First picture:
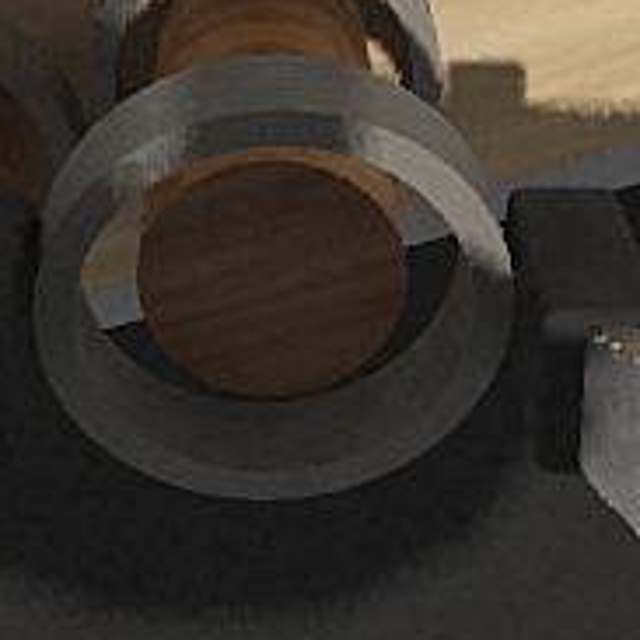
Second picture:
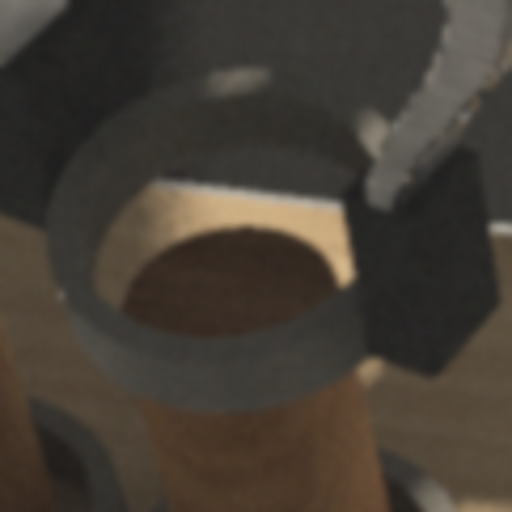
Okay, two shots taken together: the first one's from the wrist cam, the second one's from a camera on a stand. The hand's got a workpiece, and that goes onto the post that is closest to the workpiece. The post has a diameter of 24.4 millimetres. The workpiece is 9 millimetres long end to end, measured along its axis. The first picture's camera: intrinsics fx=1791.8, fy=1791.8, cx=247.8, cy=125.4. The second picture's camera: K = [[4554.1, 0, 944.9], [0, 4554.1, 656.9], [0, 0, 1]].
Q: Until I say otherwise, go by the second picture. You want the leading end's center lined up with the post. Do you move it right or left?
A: Left
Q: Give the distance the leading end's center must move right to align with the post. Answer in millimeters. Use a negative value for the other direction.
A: -2.6
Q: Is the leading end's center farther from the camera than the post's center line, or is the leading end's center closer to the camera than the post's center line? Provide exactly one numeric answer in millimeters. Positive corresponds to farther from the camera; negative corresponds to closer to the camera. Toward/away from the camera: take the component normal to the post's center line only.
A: 3.1
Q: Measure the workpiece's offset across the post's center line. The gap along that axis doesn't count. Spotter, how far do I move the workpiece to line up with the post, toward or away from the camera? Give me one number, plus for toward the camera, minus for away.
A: +3.1 mm
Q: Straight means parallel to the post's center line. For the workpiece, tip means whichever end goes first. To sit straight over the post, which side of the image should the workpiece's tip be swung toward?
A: Left
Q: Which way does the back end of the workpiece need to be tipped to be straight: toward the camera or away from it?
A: The back end needs to be tipped away from the camera.
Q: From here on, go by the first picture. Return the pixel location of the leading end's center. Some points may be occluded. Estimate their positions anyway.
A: (268, 254)
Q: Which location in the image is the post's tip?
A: (272, 281)
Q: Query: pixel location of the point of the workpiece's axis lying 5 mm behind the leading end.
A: (271, 287)
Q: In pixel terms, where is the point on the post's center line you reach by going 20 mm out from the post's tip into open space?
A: (277, 407)
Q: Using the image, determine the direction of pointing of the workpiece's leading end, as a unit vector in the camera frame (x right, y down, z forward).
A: [-0.04, -0.51, 0.86]
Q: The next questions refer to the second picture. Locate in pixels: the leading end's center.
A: (246, 265)
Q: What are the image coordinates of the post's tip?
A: (230, 305)
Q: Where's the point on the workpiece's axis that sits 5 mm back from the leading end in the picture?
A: (237, 238)
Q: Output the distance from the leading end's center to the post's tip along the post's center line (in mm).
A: 2.2 mm
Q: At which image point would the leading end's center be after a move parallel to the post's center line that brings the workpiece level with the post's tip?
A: (249, 279)
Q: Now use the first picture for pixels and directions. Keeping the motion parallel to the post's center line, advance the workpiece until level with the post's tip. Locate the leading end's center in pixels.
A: (268, 241)
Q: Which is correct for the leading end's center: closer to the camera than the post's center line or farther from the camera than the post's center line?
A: Closer
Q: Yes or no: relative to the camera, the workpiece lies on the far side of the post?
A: No
